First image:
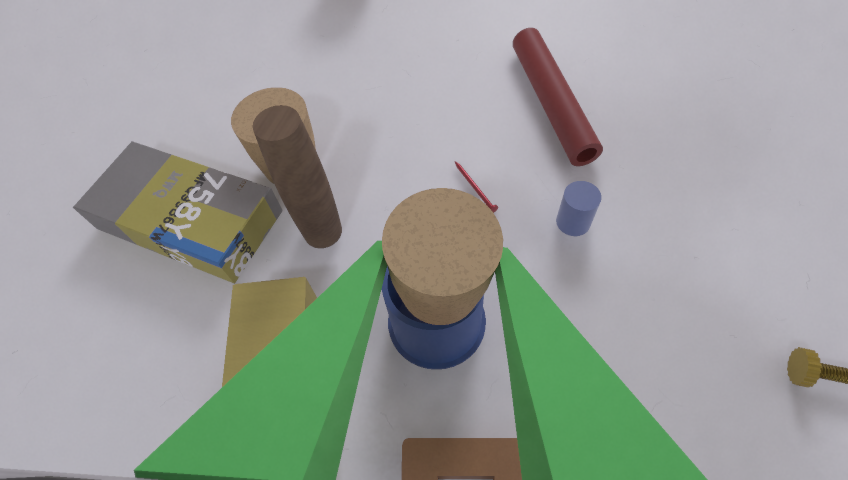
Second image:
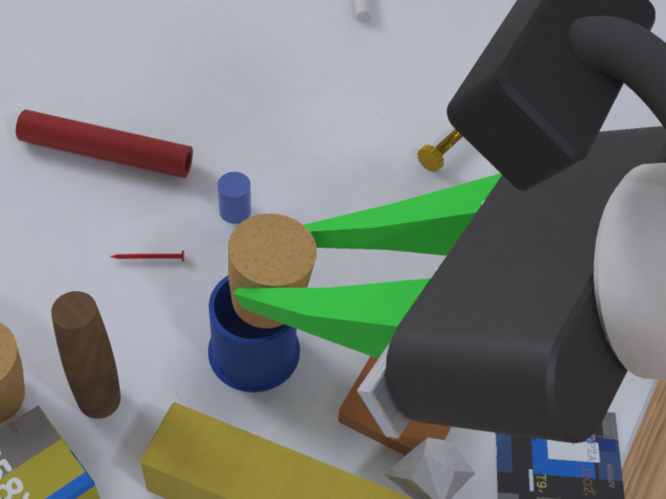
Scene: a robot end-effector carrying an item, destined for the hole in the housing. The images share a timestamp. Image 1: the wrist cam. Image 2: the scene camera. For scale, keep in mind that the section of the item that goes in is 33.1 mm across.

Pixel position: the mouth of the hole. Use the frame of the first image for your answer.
(432,280)
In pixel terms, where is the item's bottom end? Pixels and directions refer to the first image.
(439,287)
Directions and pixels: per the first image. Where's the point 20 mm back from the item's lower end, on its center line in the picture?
(441,263)
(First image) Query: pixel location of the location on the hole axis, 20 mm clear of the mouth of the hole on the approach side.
(430,254)
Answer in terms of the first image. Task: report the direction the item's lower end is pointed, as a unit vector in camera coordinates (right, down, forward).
[0.01, 0.45, 0.89]
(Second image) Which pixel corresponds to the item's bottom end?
(265,300)
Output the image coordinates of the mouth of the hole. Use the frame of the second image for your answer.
(253,305)
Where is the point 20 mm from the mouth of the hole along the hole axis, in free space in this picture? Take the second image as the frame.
(252,279)
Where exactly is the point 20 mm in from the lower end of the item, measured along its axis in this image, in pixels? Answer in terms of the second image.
(269,273)
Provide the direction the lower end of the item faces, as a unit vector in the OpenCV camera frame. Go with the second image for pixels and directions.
[-0.13, 0.58, 0.80]
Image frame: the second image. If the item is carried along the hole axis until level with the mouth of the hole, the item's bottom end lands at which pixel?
(265,304)
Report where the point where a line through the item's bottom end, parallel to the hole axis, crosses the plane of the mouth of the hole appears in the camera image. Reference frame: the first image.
(440,291)
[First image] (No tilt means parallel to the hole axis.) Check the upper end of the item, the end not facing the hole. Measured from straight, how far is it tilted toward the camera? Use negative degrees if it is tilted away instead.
3.8°
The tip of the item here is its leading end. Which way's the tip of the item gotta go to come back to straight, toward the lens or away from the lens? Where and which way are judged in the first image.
Toward
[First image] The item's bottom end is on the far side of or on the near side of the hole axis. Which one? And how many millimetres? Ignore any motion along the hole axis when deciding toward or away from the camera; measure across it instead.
near side, 4.5 mm
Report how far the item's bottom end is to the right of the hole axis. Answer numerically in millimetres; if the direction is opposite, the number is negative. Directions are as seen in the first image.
+2.3
